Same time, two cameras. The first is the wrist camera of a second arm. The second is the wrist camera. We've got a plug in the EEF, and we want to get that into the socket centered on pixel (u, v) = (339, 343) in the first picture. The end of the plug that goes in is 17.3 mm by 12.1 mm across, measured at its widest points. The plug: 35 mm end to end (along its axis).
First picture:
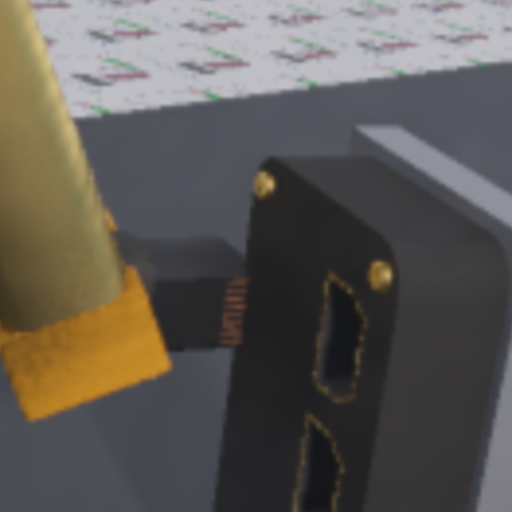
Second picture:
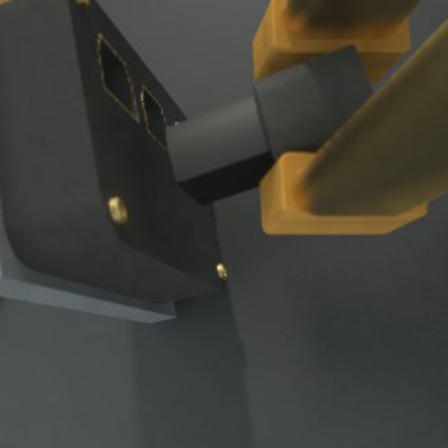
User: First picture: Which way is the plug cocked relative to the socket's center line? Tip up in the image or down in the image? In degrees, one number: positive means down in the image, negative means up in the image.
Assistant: -1

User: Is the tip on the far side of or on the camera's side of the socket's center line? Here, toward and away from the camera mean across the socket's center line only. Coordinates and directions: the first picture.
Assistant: far side

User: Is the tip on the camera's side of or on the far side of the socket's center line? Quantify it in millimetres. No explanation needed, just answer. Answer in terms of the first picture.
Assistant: 21.4 mm to the far side

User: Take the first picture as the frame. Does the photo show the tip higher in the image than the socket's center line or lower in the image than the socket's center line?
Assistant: higher
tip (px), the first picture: (230,297)
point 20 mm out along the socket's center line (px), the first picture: (222,349)
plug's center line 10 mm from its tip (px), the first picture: (175,300)
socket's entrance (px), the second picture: (117,77)
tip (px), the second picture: (181,167)
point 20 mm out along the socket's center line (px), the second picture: (209,42)
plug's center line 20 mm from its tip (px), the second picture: (283,130)
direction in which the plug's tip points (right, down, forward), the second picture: [-0.89, 0.29, 0.34]
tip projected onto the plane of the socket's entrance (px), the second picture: (138,180)
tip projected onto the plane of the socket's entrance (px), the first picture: (280,295)
